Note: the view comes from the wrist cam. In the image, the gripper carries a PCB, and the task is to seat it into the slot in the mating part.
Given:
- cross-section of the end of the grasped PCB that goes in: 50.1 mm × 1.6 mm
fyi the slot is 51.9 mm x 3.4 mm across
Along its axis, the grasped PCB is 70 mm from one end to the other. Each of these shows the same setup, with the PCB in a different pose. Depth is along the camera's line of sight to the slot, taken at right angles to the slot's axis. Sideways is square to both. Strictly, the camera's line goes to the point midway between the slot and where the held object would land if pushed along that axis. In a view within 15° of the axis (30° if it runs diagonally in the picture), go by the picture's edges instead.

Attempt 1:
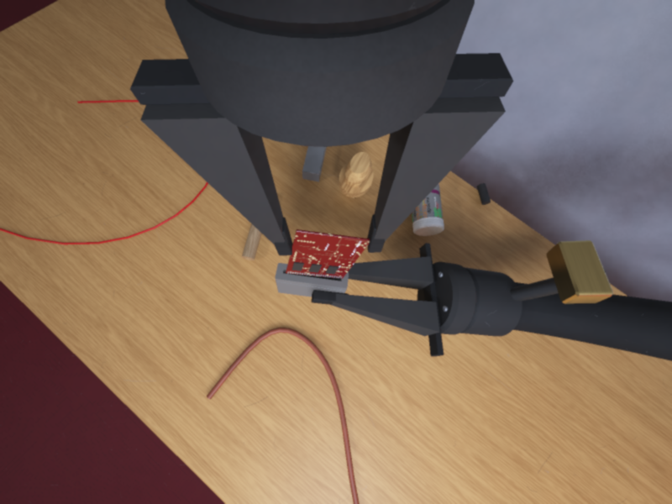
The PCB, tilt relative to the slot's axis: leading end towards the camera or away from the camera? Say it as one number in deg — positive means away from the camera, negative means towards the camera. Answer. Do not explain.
-1.6
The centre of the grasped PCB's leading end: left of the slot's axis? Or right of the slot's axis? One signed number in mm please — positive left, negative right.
-2.1
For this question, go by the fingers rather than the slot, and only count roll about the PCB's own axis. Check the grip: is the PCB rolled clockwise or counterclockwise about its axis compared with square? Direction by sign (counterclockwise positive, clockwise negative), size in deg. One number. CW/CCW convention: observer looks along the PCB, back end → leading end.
-2.0

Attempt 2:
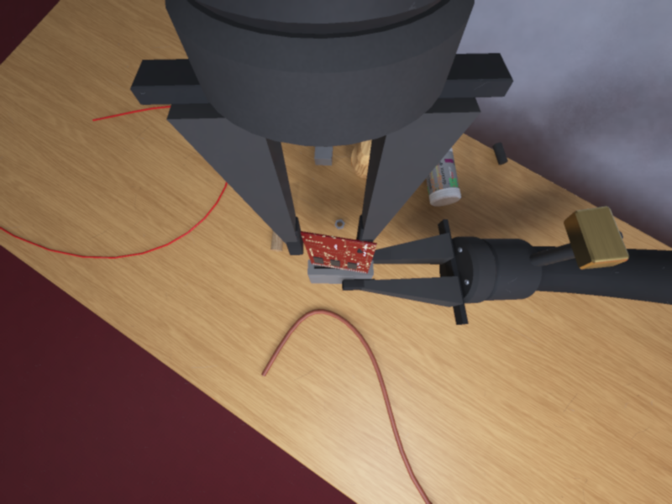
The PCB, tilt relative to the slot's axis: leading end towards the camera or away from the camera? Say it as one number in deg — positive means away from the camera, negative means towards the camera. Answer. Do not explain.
-0.5
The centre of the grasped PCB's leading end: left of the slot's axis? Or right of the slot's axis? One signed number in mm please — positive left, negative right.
1.0
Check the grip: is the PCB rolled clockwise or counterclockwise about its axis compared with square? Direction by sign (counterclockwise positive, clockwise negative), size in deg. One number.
-12.5

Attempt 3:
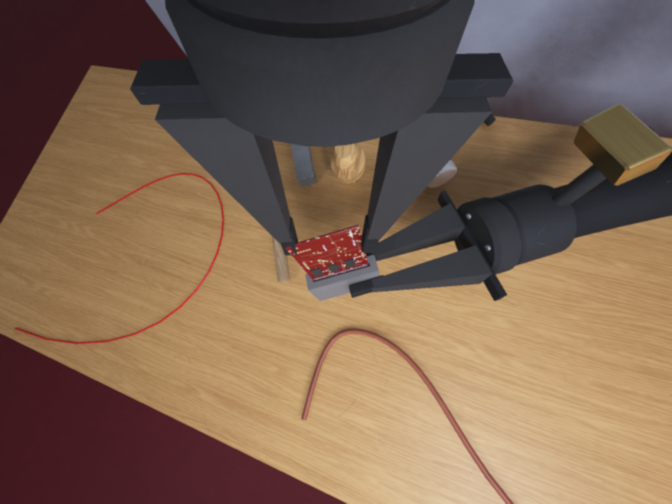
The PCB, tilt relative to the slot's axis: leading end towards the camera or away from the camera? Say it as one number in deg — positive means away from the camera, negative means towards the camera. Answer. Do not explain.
0.5
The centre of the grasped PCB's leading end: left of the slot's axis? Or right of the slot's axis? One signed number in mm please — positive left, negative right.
0.4
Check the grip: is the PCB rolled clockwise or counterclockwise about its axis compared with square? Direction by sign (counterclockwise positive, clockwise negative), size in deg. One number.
10.2

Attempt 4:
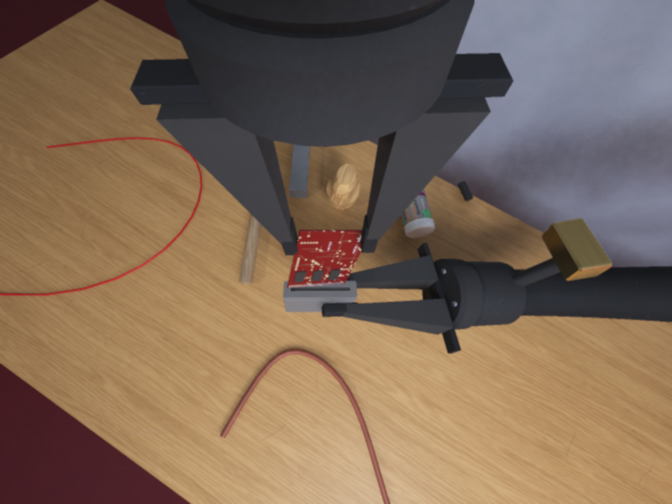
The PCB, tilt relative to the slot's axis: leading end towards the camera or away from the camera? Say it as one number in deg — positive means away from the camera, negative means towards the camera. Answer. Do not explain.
-8.8
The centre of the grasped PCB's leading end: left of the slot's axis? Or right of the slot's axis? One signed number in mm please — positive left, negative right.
3.9
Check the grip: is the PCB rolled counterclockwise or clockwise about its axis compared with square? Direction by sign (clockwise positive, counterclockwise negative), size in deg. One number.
-10.9

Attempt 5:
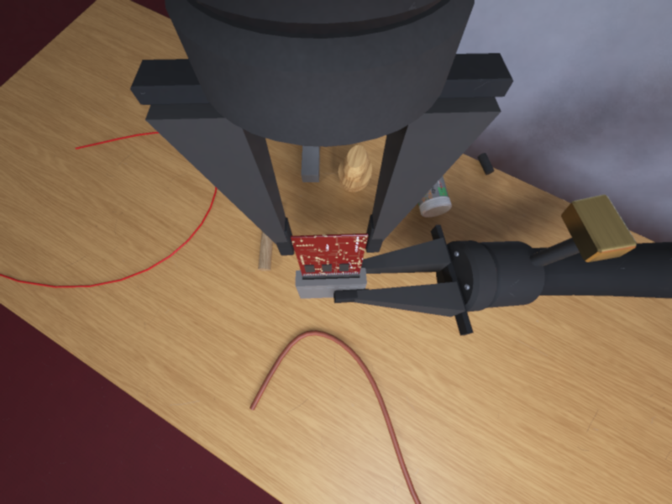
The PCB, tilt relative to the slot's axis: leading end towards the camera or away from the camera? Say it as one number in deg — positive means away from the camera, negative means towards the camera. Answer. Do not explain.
0.0
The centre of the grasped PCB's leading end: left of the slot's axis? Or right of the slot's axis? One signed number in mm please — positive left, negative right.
0.0
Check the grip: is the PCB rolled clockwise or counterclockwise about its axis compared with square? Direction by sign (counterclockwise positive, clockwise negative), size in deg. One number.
0.0

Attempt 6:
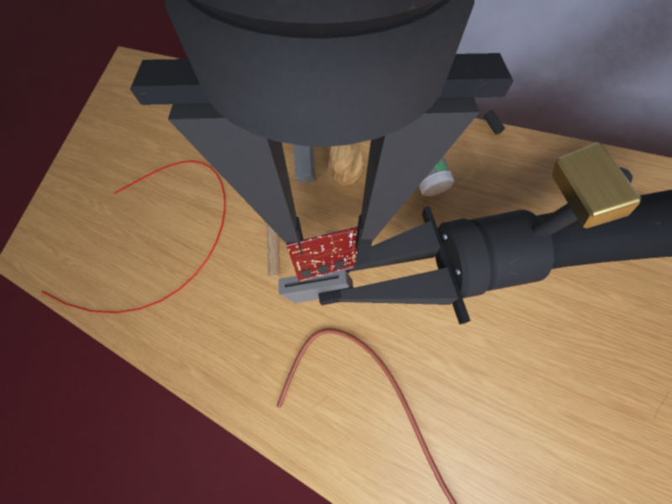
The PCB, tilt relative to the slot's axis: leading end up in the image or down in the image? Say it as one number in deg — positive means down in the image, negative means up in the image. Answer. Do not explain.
3.0
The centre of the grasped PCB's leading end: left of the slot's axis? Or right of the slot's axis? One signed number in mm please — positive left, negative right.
-16.8
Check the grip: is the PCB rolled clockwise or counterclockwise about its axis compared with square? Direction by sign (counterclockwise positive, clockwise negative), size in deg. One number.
13.5

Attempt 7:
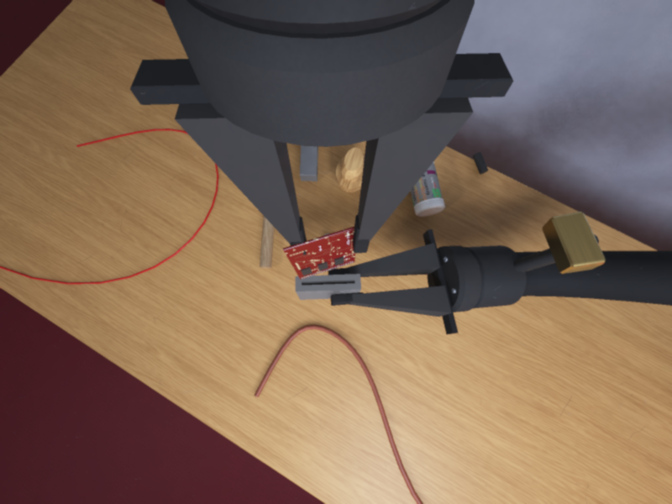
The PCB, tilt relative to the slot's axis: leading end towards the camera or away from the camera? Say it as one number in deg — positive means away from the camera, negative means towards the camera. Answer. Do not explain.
0.0
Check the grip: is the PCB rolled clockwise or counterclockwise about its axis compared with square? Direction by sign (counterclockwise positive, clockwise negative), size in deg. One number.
15.6
